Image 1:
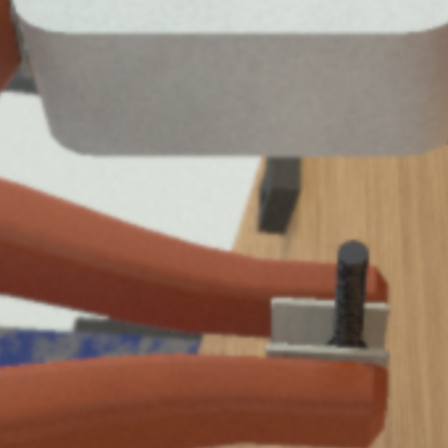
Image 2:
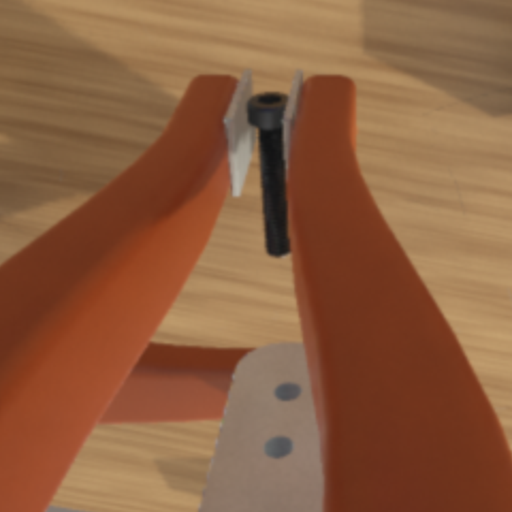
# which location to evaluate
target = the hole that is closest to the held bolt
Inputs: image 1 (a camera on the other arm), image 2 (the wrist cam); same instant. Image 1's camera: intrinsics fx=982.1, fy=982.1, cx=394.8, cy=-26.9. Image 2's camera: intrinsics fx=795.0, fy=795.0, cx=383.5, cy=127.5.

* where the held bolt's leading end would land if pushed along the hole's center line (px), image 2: (287, 391)
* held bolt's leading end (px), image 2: (279, 250)
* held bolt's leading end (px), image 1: (353, 252)
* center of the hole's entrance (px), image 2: (287, 391)

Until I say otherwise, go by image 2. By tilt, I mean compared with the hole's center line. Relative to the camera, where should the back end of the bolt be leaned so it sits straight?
Away from the camera
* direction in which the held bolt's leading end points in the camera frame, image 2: [0.00, 0.90, 0.43]

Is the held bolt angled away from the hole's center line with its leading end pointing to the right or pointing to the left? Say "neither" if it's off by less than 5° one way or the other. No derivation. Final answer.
neither
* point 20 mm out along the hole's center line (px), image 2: (281, 281)
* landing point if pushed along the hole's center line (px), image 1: (347, 97)
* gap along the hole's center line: 25.1 mm
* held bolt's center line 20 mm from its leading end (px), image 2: (271, 125)
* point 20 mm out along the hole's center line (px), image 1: (352, 223)
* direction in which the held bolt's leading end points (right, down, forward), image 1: [0.07, -0.82, -0.57]
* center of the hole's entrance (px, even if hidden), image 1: (347, 97)

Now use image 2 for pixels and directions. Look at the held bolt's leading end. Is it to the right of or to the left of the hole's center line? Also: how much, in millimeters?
0.0 mm
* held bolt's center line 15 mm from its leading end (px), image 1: (348, 326)

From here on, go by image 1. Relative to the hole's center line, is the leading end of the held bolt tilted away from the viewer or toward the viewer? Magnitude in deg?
toward, 1°
